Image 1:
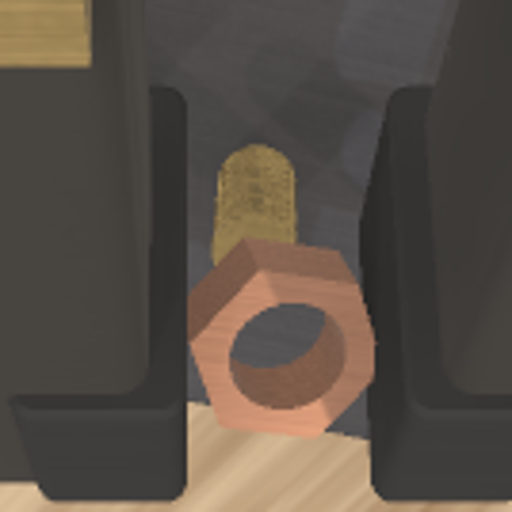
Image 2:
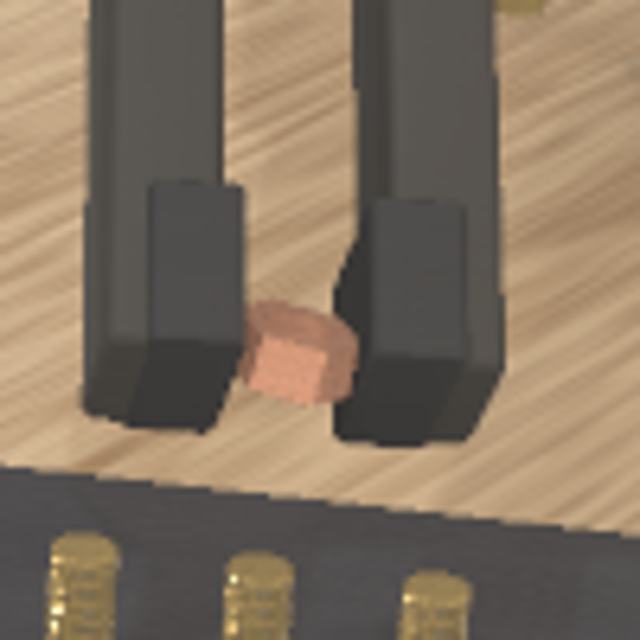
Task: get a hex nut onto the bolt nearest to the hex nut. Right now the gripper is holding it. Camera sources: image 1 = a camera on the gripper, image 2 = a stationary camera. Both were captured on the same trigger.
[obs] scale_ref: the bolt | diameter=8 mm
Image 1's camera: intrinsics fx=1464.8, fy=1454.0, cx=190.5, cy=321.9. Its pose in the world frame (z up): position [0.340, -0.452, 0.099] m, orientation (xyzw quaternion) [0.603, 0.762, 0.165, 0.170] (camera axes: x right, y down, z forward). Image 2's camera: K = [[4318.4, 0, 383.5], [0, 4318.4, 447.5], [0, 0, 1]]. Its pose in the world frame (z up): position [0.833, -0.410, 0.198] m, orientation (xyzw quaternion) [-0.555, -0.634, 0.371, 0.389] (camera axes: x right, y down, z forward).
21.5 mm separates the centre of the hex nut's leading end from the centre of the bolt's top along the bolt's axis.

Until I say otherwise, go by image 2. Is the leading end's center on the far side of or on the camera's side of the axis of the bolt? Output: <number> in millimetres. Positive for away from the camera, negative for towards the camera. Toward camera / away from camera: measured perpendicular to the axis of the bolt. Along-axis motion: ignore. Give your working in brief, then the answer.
Image 2: leading end at (284, 380), bolt at (260, 567)
Image 1: leading end at (270, 317), bolt at (253, 253)
Let g be the gap along the axis, d the offset away from image 2's camera, and s the offset to the right in image 2
s ≈ 1.0 mm
In image 2 it looks 21.2 mm out along the axis: 0.89 g + 0.45 d = 21.2
In image 1 it looks 4.9 mm out along the axis: 0.41 g - 0.9 d + 0.11 s = 4.9
Solving: g = 21.5 mm, d = 4.5 mm
=> 4.5

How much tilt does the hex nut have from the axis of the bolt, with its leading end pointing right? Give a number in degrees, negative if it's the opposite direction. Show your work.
Leading end at (284, 380)
10 mm back along its center line: (308, 300)
If it were straight, that would be at (290, 299)
The difference has a component of 17.5 px right
At about 8.94 px/mm, that's 17.5 / 8.94 = 2.0 mm
Its back end leans asin(2.0 / 10) = 12° that way, so its leading end points left
=> -12
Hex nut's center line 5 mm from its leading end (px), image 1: (283, 346)
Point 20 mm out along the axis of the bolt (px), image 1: (248, 357)
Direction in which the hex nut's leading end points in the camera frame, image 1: [-0.14, -0.42, 0.89]
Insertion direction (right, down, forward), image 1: [0.06, -0.46, 0.89]
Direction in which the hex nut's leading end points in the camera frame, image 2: [-0.28, 0.89, 0.35]
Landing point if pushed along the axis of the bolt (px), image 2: (270, 550)
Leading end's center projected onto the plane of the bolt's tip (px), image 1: (272, 210)

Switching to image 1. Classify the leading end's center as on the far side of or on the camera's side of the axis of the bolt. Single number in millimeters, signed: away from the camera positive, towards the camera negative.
-4.4

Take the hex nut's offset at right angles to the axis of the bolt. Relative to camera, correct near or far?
Far
